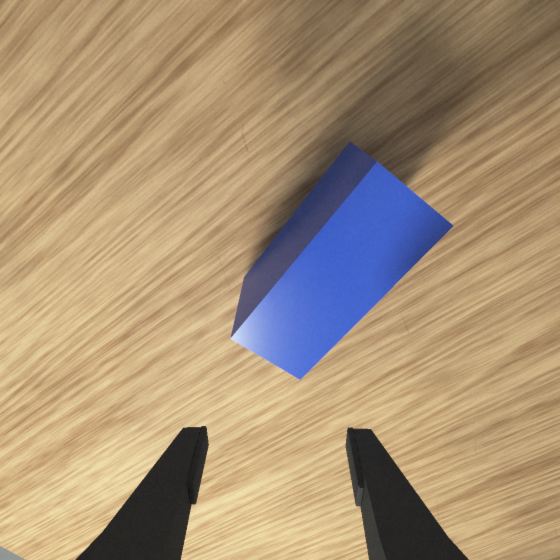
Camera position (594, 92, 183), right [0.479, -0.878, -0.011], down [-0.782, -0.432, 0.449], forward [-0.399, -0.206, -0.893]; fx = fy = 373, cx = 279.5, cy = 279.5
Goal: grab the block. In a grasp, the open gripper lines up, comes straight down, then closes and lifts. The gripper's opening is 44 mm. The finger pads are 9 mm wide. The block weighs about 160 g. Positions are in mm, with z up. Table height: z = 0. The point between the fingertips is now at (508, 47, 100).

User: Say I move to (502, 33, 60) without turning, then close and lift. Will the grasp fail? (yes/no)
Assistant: yes
